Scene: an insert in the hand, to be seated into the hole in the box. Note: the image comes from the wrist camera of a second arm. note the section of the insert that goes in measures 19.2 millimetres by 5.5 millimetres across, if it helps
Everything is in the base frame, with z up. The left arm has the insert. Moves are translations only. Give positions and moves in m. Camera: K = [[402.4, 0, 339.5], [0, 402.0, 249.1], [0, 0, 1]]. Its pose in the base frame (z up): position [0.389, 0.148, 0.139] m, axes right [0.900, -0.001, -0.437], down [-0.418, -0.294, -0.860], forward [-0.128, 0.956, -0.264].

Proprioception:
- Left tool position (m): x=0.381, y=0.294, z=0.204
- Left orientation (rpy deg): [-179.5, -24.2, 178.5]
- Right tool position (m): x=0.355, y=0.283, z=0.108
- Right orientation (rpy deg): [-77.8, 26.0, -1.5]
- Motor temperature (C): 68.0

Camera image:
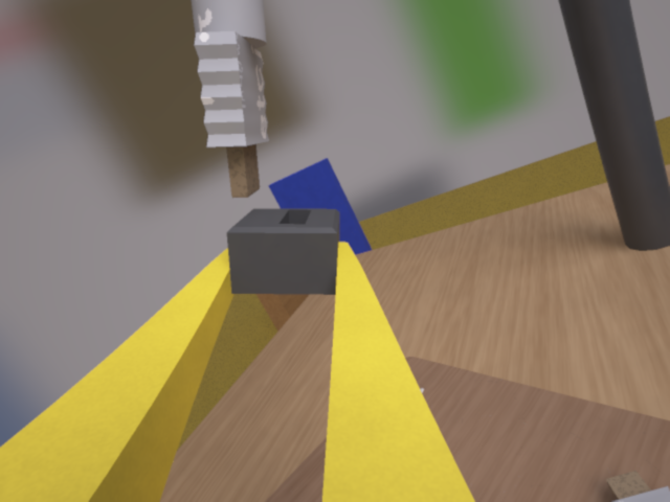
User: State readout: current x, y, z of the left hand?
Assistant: x=0.381, y=0.294, z=0.204
